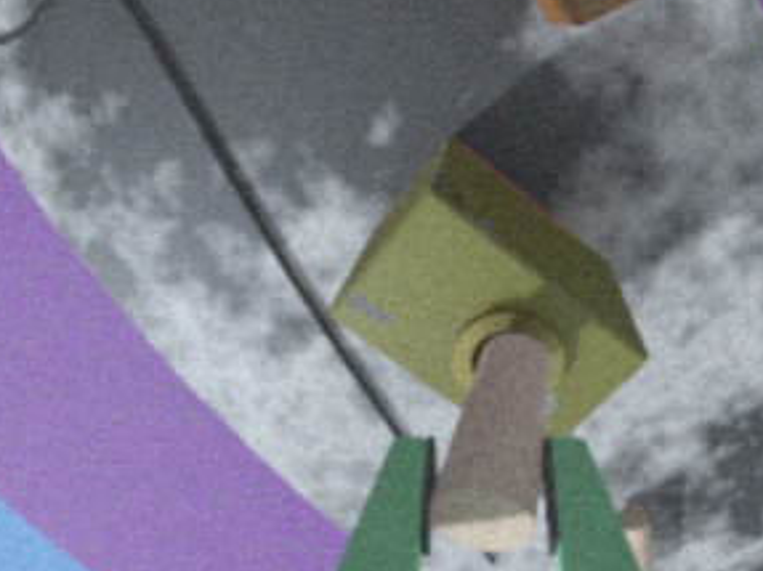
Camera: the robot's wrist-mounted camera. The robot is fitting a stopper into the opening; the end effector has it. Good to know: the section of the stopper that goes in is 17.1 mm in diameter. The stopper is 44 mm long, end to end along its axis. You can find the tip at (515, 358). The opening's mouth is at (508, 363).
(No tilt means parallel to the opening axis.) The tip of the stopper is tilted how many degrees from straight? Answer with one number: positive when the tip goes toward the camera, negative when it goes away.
+9.6°
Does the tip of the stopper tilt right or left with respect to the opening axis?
Right
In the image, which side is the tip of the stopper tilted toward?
Right
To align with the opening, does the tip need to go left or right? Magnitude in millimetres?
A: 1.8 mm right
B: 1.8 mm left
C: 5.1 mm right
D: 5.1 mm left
B
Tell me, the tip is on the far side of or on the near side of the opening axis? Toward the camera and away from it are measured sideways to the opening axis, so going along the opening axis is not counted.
Near side
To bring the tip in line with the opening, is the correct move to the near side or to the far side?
Far side
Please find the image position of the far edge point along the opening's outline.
(509, 394)
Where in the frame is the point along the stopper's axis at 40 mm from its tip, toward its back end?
(485, 503)
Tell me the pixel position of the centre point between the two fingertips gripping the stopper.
(489, 446)
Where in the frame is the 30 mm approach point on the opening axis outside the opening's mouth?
(510, 442)
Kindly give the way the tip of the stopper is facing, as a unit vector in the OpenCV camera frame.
[0.16, -0.42, 0.89]
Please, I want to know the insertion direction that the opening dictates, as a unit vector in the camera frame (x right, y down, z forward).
[0.01, -0.26, 0.96]
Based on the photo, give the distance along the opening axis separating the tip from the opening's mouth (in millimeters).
5.9 mm
